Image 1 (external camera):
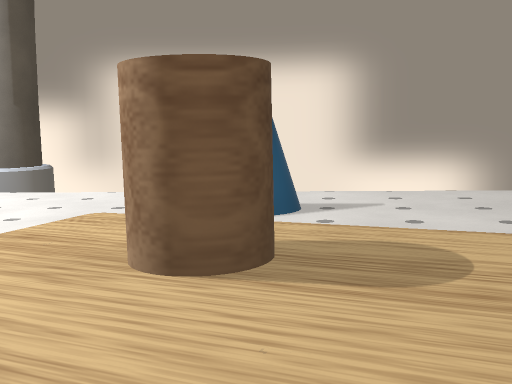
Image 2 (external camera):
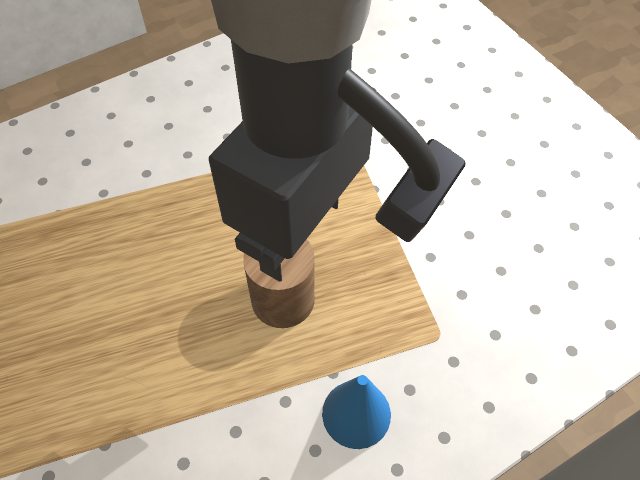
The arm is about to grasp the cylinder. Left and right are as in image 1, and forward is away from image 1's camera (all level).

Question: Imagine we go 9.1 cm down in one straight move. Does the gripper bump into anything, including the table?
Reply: No.
